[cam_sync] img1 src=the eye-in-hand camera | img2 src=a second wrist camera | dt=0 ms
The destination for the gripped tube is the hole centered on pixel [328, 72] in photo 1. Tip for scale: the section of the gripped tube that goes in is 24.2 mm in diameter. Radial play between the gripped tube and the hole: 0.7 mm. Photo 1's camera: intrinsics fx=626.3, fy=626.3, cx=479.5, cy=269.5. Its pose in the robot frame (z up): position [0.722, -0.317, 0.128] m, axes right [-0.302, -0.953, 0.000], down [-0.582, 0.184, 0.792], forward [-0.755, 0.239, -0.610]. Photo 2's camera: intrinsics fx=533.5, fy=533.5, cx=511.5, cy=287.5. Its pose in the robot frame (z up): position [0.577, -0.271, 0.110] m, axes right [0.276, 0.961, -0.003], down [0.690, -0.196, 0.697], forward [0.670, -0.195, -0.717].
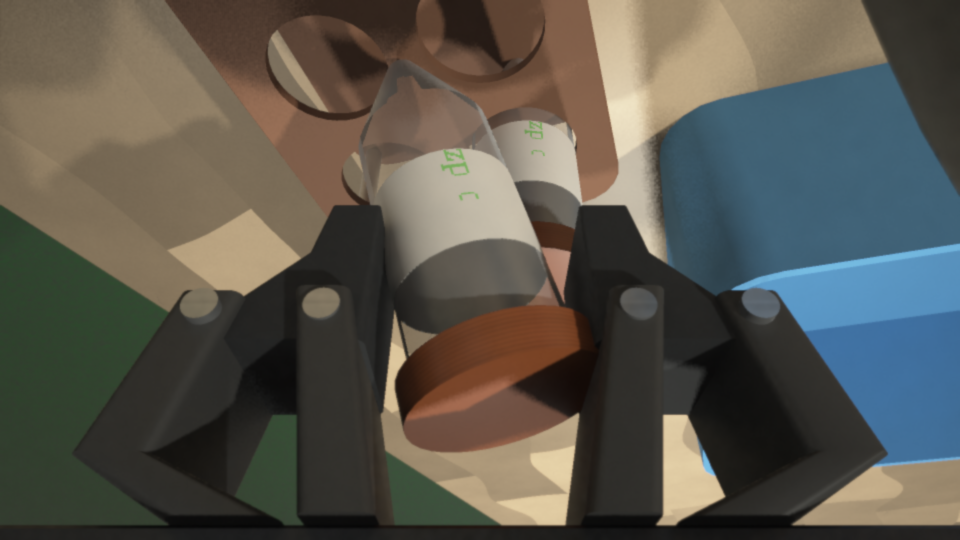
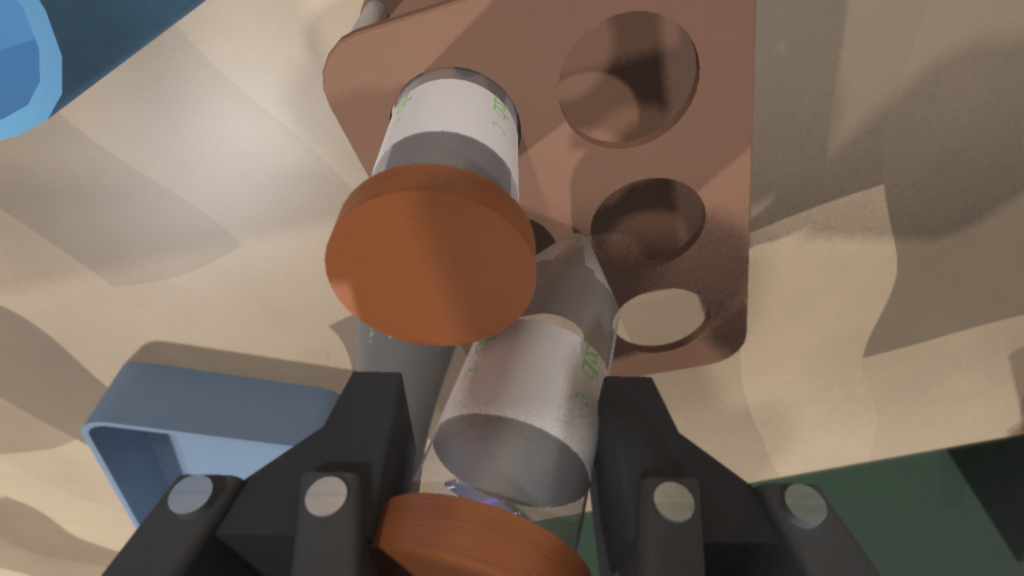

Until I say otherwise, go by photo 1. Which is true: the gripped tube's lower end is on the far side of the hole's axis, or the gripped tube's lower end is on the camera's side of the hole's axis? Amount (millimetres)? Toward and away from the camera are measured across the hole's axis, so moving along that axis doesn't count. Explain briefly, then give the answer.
Photo 1: tip at (401, 72), hole at (328, 72)
Photo 2: tip at (576, 244), hole at (647, 226)
Let g be the gap along the axis, d the offset away from photo 1's camera, and s the offset to the right in photo 1
s ≈ 14.5 mm
In photo 1 it looks -4.4 mm out along the axis: 0.6 g + 0.8 d - 0.07 s = -4.4
In photo 2 it looks -0.7 mm out along the axis: 0.64 g - 0.58 d - 0.5 s = -0.7
Solving: g = 3.8 mm, d = -7.1 mm
Final answer: 7.1 mm to the camera's side
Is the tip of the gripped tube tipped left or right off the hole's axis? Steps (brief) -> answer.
Tip at (401, 72)
50 mm back along its center line: (463, 263)
If it were straight, that would be at (377, 267)
The difference has a component of 83.4 px right
At about 6.39 px/mm, that's 83.4 / 6.39 = 13.1 mm
Its tail end leans asin(13.1 / 50) = 15° that way, so its tip points left
Final answer: left
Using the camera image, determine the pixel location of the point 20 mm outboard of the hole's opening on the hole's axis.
(312, 135)
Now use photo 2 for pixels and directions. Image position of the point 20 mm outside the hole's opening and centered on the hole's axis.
(665, 288)
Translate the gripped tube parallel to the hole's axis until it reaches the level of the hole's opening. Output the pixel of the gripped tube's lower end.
(575, 233)
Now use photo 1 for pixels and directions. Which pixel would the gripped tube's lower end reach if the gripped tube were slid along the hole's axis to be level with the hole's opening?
(403, 61)
